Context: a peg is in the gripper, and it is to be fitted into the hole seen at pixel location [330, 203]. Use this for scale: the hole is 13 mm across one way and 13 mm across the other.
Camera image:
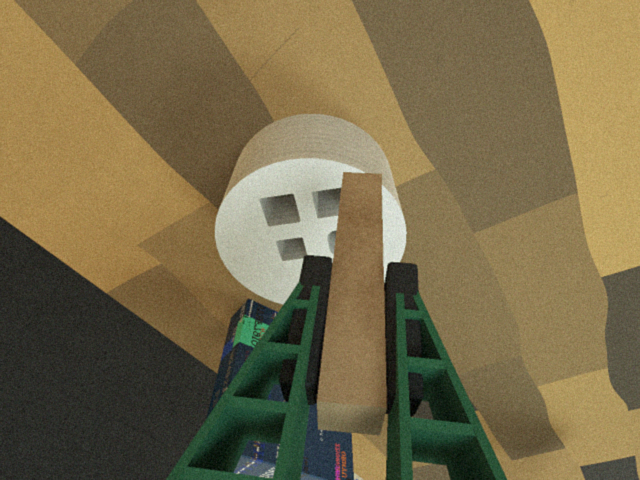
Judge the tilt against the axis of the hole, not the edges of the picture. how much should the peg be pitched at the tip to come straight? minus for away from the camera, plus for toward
-3°
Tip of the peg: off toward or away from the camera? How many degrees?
Toward, 3°
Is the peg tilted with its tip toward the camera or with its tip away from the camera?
It's tilted 3° with its tip toward the camera.
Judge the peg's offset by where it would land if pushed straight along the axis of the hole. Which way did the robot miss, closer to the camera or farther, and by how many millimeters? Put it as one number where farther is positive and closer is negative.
-22.8 mm
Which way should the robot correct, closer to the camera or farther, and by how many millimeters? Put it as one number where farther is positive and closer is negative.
+22.8 mm
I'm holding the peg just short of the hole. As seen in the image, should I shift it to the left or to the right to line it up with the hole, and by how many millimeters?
To the left, 11.0 mm
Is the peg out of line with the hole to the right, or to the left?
right
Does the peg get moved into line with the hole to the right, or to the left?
left
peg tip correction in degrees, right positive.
-6
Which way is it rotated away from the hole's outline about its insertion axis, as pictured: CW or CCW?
CW
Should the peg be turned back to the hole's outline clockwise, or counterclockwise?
counterclockwise
